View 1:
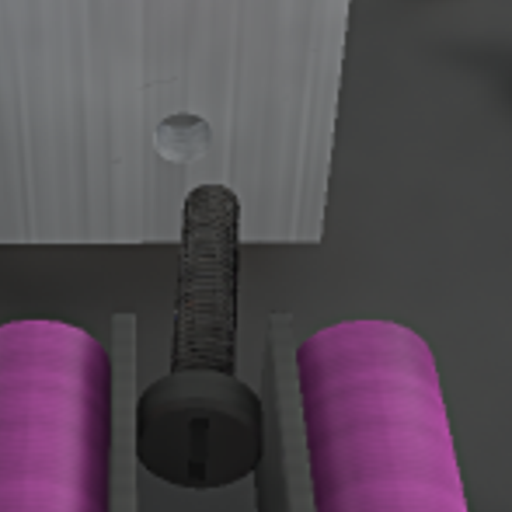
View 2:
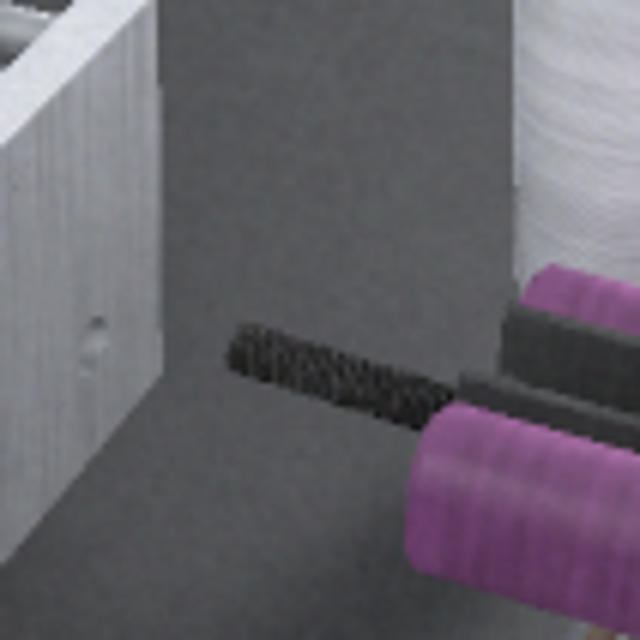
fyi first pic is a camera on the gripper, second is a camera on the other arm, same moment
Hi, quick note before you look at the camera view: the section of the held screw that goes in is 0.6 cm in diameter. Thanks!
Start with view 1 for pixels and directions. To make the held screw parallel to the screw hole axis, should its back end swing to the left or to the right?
Right
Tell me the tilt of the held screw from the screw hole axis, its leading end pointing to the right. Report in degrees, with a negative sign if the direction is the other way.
+4
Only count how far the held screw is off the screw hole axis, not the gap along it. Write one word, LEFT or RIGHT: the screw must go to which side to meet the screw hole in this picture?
LEFT
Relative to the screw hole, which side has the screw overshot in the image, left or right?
Right
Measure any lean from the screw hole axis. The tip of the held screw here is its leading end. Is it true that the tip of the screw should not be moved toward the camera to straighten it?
No
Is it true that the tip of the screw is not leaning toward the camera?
Yes
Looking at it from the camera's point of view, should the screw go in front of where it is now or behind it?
behind
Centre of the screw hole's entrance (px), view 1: [183, 138]
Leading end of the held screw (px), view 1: [211, 205]
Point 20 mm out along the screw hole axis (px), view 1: [188, 250]
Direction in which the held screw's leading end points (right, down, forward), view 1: [0.08, -0.68, 0.73]
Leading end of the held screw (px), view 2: [236, 346]
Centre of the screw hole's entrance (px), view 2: [91, 346]
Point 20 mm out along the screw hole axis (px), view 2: [250, 392]
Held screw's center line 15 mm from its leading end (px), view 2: [355, 383]
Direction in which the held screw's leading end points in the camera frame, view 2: [-0.84, -0.33, 0.42]
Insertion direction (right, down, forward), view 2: [-0.88, -0.31, 0.35]
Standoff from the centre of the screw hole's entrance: 17 mm
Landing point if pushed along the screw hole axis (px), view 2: [101, 307]
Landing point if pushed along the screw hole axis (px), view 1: [205, 111]
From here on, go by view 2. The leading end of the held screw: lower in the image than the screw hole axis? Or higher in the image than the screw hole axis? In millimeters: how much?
Higher, 5 mm
